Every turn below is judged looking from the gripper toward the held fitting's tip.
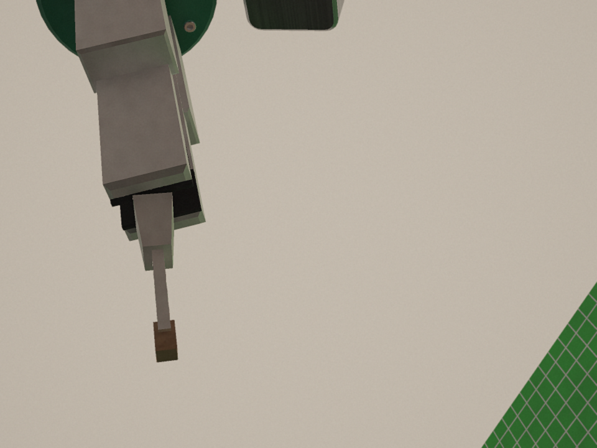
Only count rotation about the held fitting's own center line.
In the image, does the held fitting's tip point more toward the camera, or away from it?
toward
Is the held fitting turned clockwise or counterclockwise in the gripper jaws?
counterclockwise
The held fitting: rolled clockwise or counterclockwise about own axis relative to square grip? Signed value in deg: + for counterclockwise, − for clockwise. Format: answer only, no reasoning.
12
